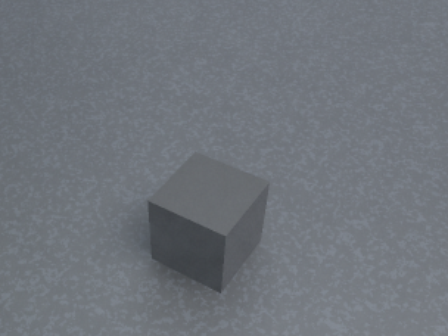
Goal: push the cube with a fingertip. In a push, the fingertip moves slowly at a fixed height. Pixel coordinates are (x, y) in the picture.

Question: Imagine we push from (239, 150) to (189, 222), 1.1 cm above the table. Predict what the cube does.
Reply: It slides, and turns counterclockwise by about 45° (seen from above).
